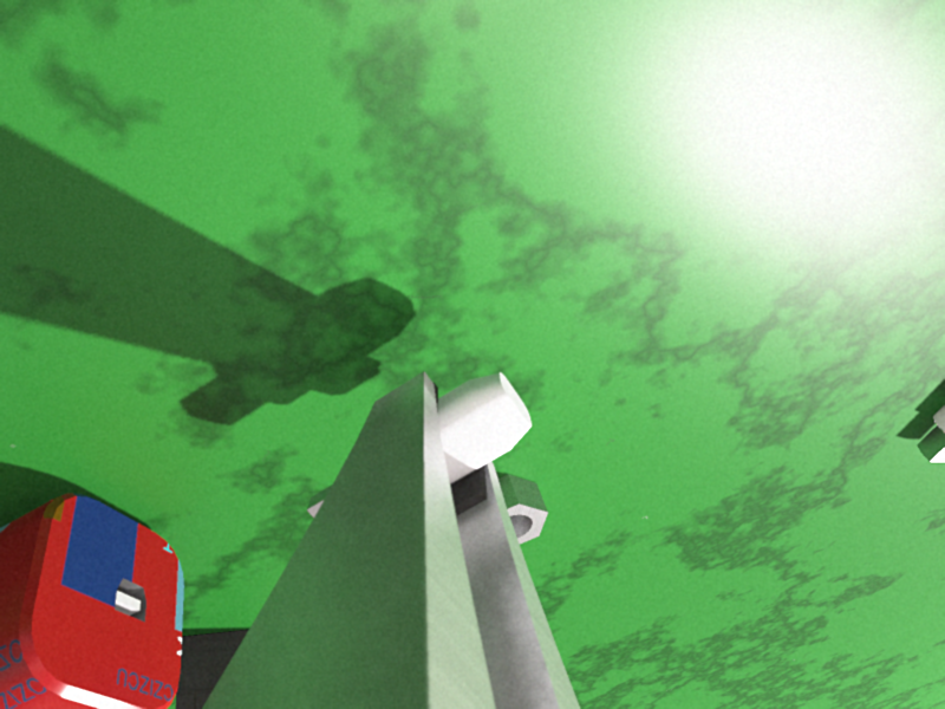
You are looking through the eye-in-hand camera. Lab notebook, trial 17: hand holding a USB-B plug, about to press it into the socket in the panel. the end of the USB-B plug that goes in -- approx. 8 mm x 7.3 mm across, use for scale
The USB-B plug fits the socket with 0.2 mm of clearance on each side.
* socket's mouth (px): (131, 599)
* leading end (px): (321, 513)
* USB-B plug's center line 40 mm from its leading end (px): (484, 417)
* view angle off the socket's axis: 52°
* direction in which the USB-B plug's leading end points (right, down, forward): [-0.84, 0.51, 0.19]
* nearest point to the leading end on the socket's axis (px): (312, 506)
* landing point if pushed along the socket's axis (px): (142, 604)
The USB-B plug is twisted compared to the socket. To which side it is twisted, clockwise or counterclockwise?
Clockwise
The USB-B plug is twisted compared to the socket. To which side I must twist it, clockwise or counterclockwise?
Counterclockwise
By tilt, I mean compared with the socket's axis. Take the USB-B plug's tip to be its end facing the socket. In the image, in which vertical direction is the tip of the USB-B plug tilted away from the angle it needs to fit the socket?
Down
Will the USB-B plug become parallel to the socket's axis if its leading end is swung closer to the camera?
yes
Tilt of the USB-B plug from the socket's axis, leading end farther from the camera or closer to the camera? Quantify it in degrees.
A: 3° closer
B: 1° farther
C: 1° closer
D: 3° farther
D
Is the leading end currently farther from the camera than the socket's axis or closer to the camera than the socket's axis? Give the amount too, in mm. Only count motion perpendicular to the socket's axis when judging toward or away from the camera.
farther, 2 mm
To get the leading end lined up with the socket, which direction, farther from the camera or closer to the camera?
closer
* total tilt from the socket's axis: 5°
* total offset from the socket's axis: 3 mm
